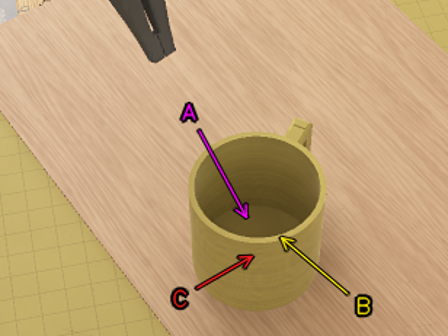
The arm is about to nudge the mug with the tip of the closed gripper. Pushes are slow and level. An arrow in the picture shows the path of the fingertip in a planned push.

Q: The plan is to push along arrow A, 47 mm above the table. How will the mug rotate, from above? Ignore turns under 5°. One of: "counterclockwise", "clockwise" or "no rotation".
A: counterclockwise
